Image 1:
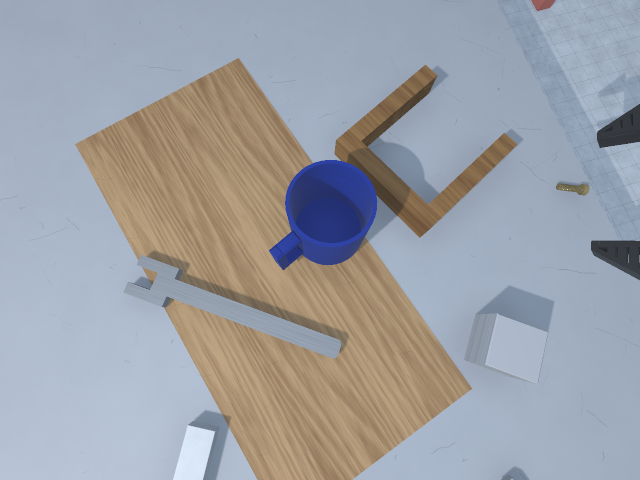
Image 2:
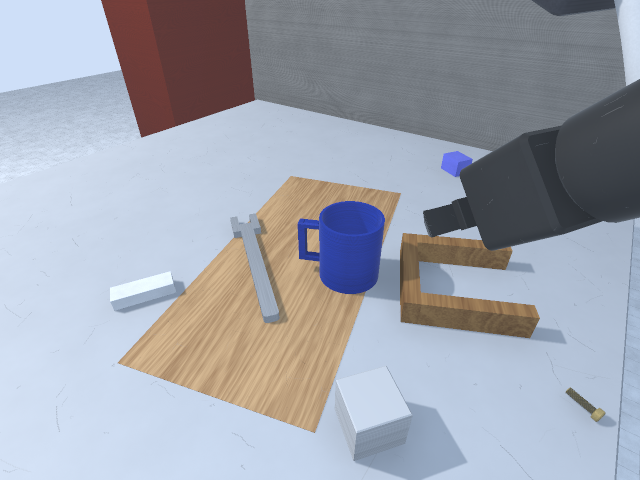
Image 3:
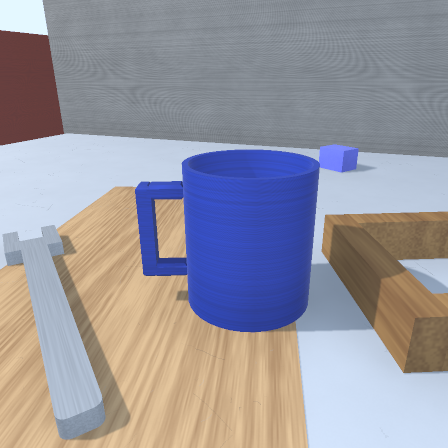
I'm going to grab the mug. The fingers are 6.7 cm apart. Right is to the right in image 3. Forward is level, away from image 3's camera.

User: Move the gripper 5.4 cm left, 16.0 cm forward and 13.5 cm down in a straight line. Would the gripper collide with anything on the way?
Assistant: Yes
